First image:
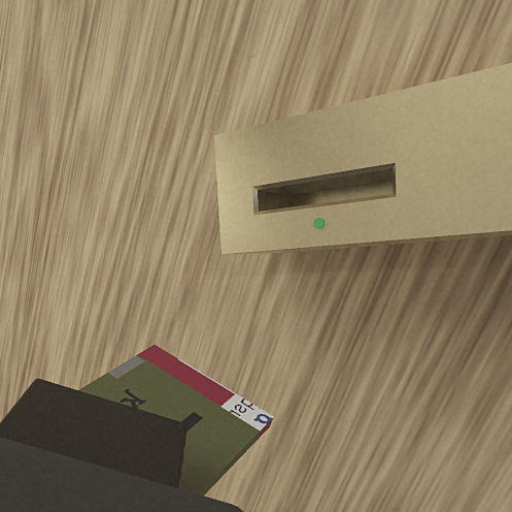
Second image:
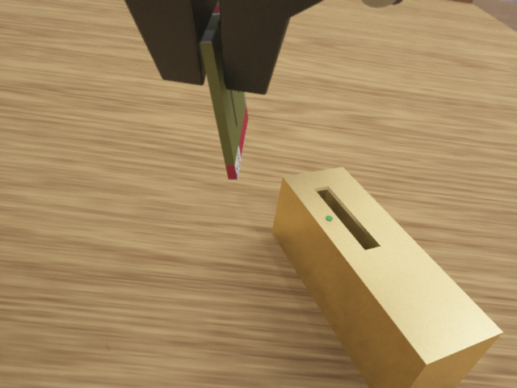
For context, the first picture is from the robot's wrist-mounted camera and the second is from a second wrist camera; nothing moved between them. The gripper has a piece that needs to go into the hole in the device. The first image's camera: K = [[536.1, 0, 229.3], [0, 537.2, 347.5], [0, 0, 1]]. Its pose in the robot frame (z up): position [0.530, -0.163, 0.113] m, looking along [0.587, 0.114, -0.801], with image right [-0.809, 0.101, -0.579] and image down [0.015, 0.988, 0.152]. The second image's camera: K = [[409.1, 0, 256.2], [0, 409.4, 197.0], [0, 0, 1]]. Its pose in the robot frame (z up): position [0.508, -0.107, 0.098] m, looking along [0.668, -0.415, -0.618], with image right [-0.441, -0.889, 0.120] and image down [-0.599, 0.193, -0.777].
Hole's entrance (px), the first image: (318, 191)
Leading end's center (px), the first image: (210, 383)
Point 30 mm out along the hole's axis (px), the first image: (215, 172)
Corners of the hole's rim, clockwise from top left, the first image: (255, 189), (391, 167), (391, 193), (256, 211)
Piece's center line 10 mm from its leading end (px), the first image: (173, 412)
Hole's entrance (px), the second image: (345, 215)
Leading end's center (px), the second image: (239, 147)
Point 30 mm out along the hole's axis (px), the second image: (376, 122)
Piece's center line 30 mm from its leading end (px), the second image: (218, 24)
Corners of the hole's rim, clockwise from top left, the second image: (316, 189), (327, 187), (377, 245), (365, 248)
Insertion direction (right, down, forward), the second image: [-0.12, 0.78, 0.62]
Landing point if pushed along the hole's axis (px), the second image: (232, 211)
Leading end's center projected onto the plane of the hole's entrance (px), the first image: (275, 361)

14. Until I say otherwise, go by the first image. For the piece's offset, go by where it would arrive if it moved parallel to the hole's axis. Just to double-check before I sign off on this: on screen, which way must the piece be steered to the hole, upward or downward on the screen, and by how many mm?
Upward, 30.0 mm

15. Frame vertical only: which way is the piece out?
Toward the bottom

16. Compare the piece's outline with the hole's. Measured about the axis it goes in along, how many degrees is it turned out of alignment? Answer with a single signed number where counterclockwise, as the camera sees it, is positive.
-28 degrees

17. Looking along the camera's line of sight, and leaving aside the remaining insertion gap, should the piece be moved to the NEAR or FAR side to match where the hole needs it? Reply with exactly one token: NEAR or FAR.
NEAR

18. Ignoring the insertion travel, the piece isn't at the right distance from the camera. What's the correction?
Bring it closer to the camera.

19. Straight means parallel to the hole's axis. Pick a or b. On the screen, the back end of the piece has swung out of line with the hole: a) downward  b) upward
a

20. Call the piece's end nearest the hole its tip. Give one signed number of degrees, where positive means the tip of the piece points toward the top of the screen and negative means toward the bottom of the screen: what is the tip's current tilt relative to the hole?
14

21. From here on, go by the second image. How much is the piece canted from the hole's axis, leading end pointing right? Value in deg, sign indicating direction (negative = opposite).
11

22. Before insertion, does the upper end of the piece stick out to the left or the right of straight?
left
